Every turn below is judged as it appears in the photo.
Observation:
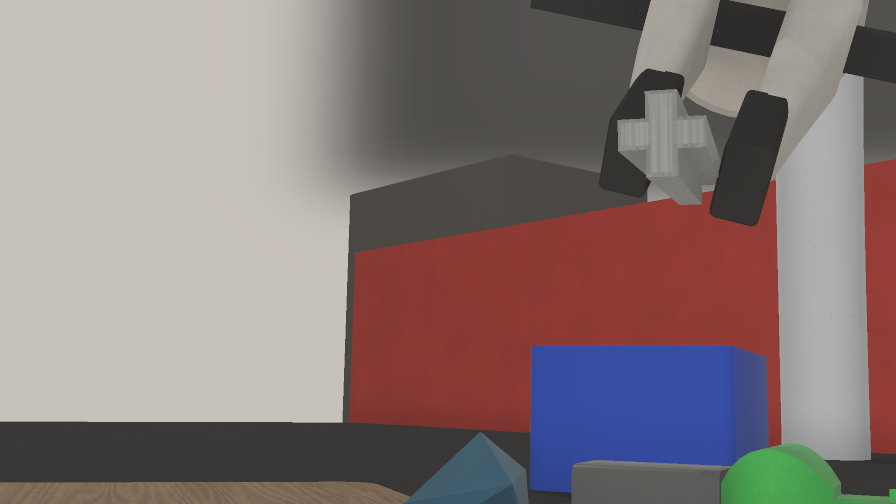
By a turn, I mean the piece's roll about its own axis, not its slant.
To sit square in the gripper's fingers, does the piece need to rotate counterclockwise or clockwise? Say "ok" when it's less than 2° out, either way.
clockwise
